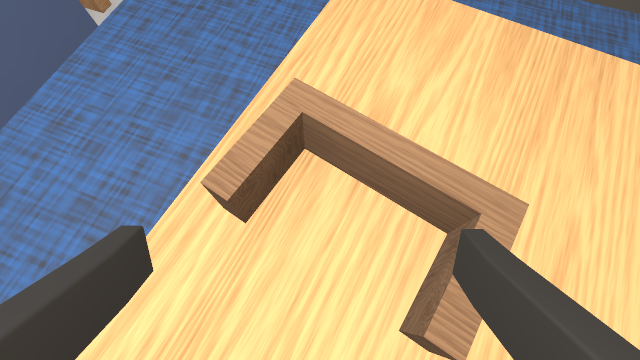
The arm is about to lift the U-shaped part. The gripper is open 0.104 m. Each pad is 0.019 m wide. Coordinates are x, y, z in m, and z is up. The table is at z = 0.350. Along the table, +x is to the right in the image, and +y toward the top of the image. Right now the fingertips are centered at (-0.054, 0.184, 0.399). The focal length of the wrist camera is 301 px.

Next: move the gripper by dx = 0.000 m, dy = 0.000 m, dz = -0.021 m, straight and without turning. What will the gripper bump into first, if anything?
The U-shaped part

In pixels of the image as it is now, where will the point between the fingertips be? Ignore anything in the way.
(305, 260)

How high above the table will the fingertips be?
0.028 m

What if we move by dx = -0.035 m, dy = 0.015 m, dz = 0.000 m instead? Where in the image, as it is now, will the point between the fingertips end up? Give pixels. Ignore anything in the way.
(207, 208)

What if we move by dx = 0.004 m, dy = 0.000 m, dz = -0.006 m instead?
(313, 254)
